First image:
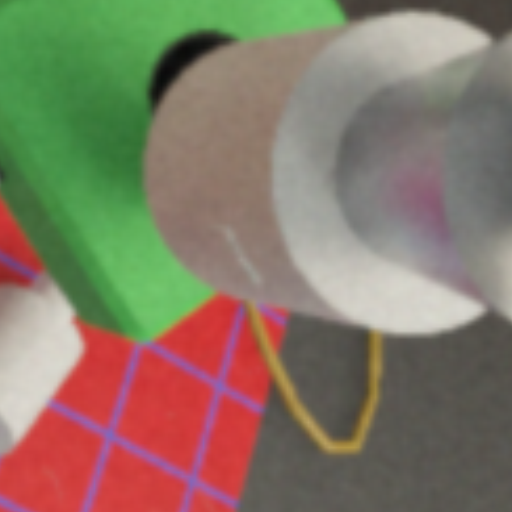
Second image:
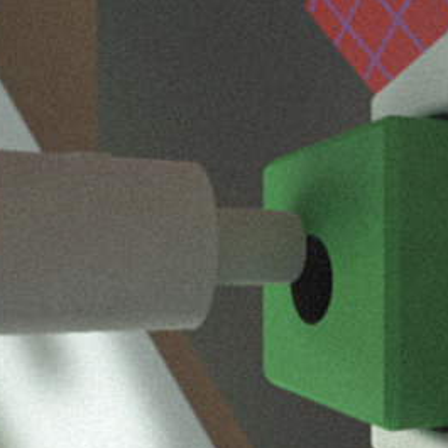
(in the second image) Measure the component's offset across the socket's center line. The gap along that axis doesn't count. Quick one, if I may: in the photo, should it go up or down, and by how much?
Down, 6.2 mm
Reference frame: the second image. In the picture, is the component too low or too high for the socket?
It's too high in the picture.
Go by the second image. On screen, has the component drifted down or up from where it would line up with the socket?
Up
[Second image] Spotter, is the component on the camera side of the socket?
No
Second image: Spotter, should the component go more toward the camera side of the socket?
Yes
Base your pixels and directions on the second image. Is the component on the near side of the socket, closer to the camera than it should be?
No
